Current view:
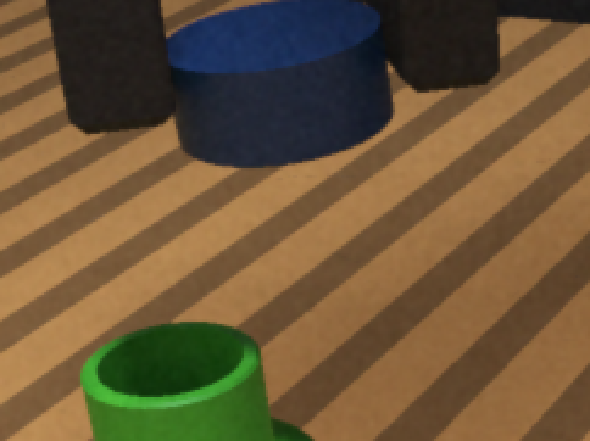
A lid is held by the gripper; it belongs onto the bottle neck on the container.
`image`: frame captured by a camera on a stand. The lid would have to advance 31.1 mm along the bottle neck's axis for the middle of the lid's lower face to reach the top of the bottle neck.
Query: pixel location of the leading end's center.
(287, 125)
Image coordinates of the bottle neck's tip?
(170, 360)
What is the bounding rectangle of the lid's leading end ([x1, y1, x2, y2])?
[180, 86, 394, 169]
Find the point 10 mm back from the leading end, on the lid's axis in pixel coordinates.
(273, 53)
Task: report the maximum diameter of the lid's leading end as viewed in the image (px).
216 px
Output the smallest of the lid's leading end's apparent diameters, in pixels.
75 px
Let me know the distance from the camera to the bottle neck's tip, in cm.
23.4 cm
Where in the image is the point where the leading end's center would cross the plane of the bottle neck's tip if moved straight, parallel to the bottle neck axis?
(314, 332)
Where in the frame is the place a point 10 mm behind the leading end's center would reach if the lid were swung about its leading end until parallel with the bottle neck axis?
(277, 52)
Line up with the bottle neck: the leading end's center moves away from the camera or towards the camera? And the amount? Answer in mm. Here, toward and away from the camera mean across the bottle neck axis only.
towards, 2.4 mm
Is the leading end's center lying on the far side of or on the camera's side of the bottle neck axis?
far side
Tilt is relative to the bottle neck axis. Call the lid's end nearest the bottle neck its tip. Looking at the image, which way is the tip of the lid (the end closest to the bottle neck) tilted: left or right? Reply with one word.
right
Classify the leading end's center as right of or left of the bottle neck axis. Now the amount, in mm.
right, 20.7 mm
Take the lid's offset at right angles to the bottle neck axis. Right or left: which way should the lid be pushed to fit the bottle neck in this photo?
It should be pushed to the left.
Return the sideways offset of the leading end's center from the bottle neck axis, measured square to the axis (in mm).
20.8 mm
